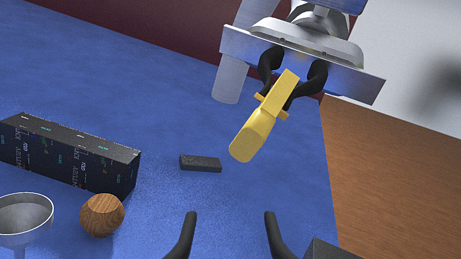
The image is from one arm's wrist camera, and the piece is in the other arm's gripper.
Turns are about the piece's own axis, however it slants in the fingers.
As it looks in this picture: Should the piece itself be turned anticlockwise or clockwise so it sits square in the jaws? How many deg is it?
17 degrees anticlockwise

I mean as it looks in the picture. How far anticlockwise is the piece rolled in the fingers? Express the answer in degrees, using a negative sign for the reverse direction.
-17
